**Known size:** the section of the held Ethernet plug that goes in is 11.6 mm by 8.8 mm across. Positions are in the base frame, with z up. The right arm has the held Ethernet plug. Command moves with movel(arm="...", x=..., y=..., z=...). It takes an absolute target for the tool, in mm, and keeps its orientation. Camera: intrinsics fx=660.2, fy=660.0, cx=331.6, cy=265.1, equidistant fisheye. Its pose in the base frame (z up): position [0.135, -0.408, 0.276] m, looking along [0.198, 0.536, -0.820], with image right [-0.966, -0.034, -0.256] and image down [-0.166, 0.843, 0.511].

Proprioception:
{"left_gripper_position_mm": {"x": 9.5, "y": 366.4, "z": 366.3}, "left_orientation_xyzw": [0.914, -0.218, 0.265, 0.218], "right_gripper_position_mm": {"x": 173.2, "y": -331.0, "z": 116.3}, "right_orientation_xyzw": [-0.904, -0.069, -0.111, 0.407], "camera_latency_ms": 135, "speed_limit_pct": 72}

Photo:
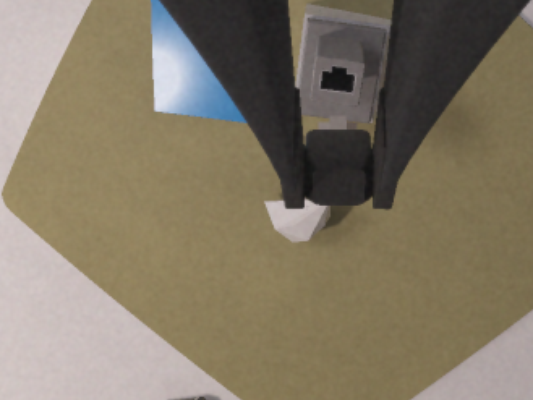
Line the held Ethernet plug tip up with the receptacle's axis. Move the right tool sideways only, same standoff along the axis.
movel(arm="right", x=173.1, y=-334.1, z=116.4)
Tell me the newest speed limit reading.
72%
